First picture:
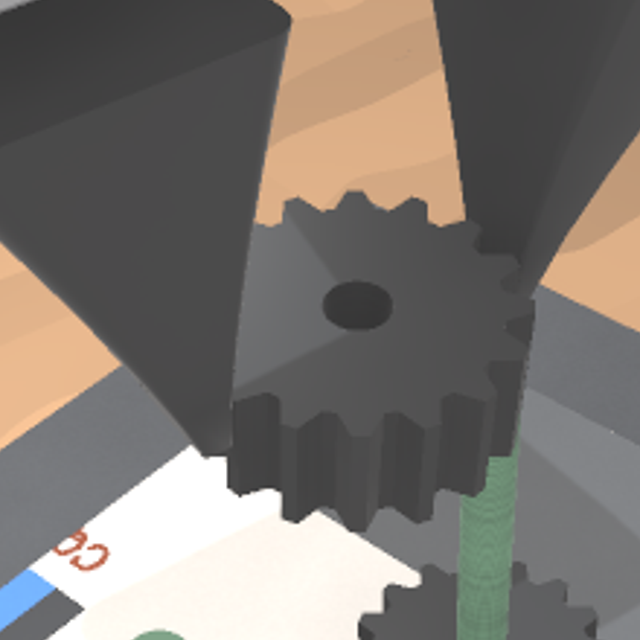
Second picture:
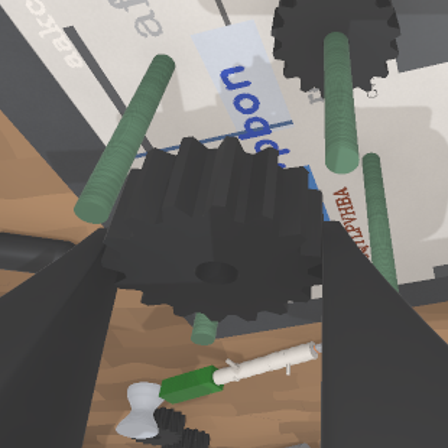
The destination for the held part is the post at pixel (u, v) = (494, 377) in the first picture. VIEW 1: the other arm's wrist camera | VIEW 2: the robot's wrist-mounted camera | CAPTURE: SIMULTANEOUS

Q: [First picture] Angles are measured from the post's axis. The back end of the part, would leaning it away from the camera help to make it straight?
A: Yes
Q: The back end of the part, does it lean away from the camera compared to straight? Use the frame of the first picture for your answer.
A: No
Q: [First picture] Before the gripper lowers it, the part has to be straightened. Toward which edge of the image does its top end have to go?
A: Left
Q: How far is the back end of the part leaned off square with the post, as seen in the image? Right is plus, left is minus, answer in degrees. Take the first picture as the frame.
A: 3°
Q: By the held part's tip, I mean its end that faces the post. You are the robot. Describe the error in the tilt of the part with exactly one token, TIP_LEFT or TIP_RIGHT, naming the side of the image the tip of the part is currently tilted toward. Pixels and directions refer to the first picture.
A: TIP_LEFT
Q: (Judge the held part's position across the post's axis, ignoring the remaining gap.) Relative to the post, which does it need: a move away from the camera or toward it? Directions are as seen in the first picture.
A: away
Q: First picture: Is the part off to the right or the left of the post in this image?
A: The left
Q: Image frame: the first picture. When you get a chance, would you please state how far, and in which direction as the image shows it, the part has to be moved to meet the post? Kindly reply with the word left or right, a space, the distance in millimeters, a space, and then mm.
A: right 13.4 mm
